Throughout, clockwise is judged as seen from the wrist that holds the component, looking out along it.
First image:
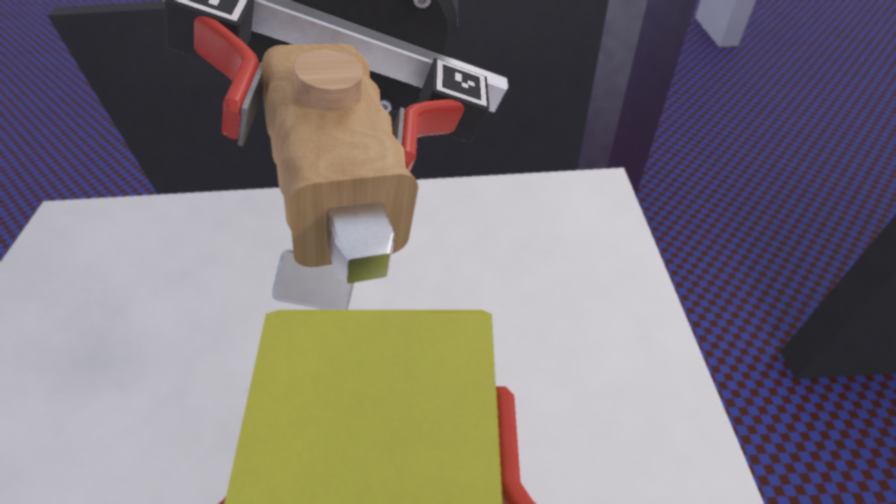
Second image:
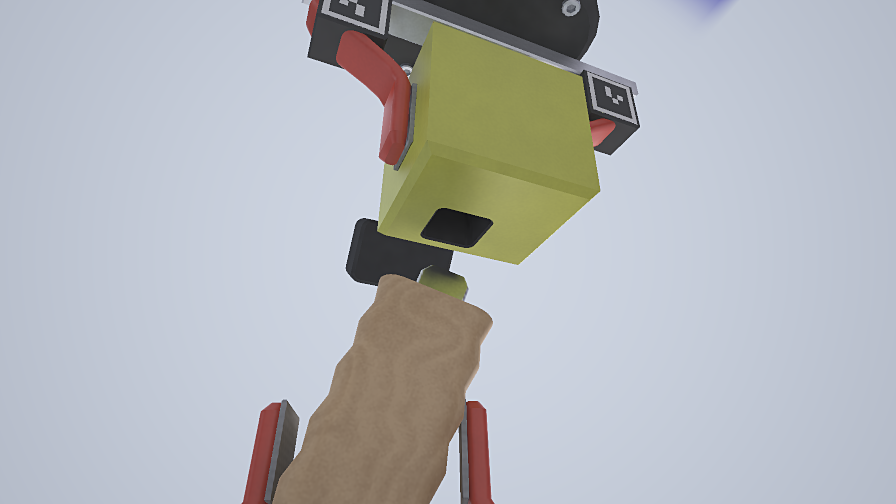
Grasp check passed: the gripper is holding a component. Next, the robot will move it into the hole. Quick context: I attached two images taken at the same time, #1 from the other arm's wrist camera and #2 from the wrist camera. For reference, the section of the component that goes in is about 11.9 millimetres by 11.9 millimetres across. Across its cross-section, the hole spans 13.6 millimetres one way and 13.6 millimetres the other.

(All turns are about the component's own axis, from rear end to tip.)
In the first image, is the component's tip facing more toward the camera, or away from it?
Toward
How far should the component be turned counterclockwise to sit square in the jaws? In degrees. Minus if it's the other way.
+12
